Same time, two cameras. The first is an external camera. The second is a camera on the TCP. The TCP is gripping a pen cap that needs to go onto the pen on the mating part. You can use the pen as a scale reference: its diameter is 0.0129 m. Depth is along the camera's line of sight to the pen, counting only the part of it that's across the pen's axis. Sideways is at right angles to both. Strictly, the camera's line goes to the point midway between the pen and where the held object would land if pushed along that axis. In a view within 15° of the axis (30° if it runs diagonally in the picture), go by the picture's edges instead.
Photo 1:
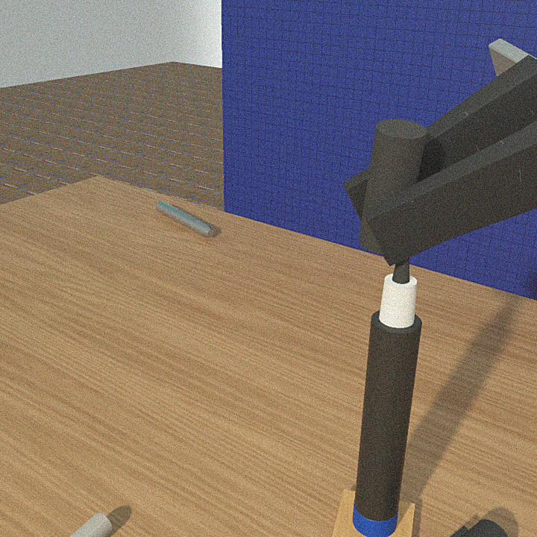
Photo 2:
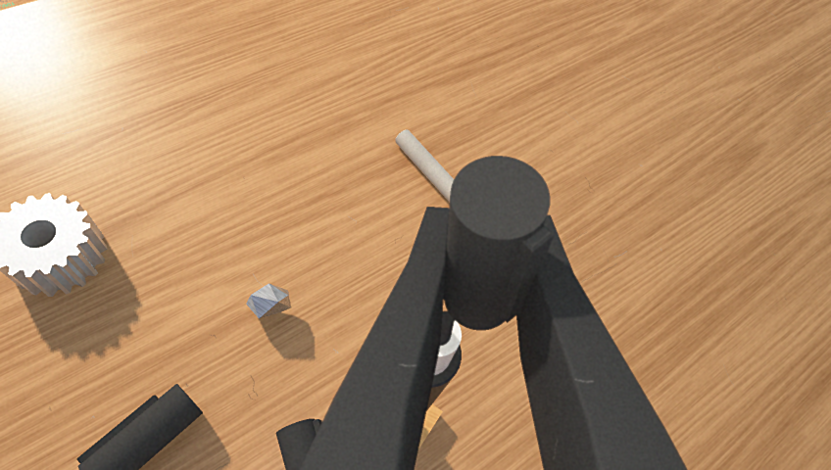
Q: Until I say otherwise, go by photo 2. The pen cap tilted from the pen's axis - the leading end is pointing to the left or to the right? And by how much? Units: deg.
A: right, 8°
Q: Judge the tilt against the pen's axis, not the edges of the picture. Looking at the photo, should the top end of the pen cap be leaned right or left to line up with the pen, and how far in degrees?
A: Right, 8°
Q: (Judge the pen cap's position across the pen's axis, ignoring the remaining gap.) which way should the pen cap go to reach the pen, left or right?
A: left
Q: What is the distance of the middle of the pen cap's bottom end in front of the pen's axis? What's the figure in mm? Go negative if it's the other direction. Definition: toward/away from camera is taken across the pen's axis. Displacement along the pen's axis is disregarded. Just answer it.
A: -8.3
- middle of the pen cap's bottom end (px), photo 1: [381, 242]
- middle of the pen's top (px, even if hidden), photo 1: [403, 252]
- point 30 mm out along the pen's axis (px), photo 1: [412, 171]
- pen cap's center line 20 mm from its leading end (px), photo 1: [389, 193]
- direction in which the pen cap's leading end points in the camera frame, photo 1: [-0.06, 0.83, 0.56]
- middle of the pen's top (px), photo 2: [446, 318]
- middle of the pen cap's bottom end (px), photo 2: [479, 297]
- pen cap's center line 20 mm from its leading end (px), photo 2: [486, 259]
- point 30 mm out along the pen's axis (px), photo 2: [476, 263]
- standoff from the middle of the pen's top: 1.4 mm
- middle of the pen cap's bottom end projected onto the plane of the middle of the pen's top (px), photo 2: [477, 299]
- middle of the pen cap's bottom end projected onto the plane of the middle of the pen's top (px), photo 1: [380, 246]
